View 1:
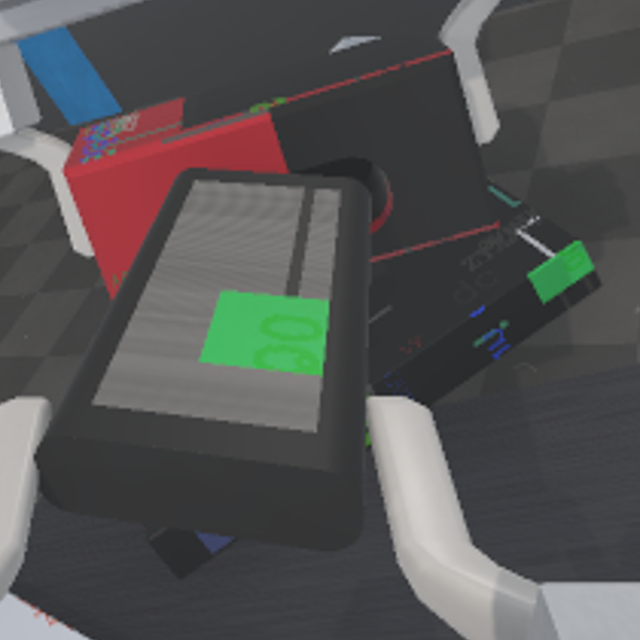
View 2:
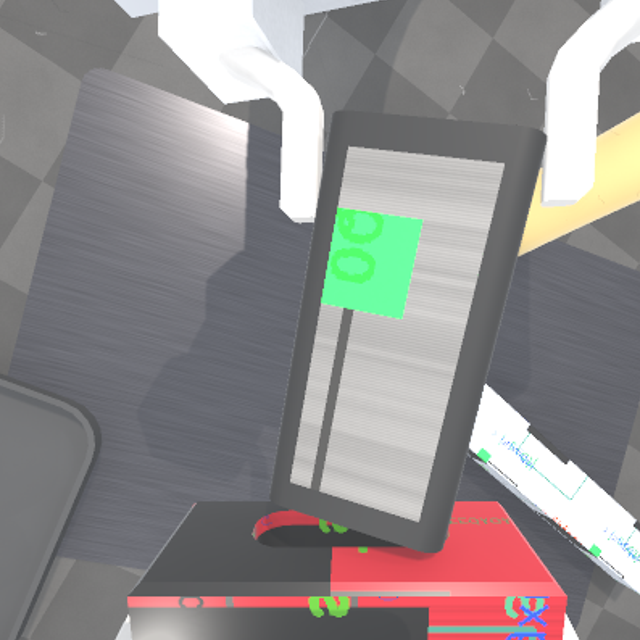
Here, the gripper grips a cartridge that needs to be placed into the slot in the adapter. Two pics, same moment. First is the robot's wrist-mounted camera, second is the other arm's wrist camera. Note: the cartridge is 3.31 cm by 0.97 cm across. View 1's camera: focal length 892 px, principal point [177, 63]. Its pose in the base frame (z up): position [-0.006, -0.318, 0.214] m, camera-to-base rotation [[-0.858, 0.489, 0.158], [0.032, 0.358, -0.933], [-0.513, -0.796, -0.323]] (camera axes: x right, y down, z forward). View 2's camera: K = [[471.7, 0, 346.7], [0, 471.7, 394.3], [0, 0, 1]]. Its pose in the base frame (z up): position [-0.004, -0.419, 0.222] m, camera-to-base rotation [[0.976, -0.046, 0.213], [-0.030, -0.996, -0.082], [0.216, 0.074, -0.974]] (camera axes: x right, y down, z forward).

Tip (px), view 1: [270, 199]
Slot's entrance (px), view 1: [282, 218]
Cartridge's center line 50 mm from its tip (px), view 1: [219, 390]
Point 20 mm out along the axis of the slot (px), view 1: [291, 272]
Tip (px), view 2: [354, 516]
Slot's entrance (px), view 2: [350, 527]
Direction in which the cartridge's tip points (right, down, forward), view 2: [-0.19, 0.96, 0.21]
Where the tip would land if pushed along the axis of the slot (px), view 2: [354, 544]
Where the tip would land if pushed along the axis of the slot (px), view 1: [268, 186]

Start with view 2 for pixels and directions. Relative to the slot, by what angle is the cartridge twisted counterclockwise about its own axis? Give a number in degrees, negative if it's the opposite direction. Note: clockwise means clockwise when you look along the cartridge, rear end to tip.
-17.2

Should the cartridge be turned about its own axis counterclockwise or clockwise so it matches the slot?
Counterclockwise

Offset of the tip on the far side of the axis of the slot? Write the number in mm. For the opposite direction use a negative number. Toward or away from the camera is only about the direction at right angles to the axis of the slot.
-6.4

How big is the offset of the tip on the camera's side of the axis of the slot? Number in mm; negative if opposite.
+6.4

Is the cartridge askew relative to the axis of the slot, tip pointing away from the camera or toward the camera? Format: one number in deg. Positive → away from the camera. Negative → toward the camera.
-0.3

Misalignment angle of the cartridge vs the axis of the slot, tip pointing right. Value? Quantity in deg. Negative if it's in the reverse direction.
-10.7
